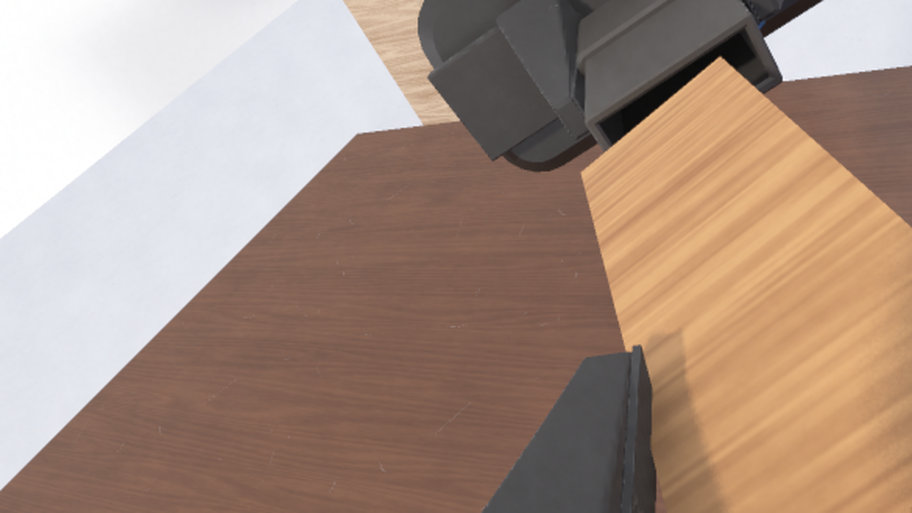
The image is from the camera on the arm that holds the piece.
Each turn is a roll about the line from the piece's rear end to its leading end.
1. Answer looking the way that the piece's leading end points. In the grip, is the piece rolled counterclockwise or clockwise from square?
Counterclockwise

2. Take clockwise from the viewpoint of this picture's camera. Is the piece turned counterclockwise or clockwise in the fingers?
Counterclockwise
